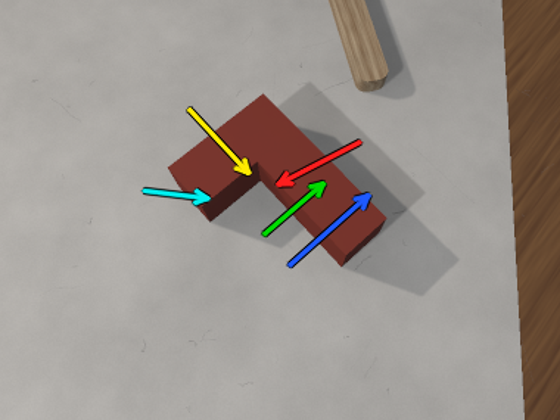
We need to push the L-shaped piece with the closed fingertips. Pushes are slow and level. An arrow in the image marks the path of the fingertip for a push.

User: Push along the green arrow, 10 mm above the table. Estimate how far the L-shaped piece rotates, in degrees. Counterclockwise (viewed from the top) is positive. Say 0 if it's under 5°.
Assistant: 20
